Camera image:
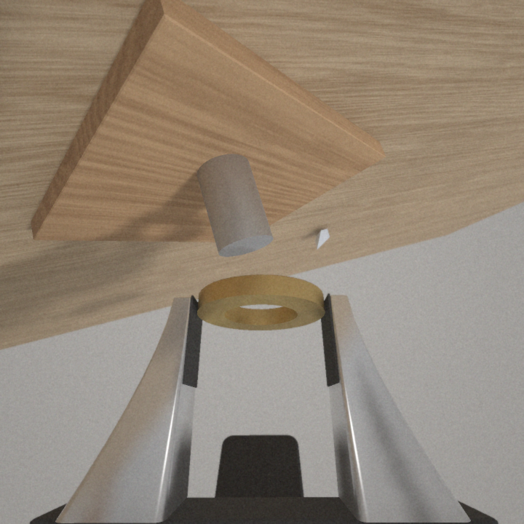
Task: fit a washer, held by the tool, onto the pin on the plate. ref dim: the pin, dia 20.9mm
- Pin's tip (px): (246, 246)
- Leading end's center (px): (261, 298)
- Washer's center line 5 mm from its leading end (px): (261, 311)
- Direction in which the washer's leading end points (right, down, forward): [-0.01, -0.90, 0.44]
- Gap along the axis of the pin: 0.0194 m
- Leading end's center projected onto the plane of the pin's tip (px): (246, 250)
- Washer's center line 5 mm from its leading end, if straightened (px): (264, 311)
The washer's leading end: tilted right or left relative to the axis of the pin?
Right
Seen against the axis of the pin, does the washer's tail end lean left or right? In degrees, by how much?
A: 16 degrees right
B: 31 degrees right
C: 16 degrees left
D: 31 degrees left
C
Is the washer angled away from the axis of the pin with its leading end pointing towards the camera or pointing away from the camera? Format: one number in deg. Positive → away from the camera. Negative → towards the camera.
+15
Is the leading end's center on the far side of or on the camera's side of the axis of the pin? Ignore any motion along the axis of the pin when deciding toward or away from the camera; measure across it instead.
Far side
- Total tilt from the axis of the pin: 21 degrees
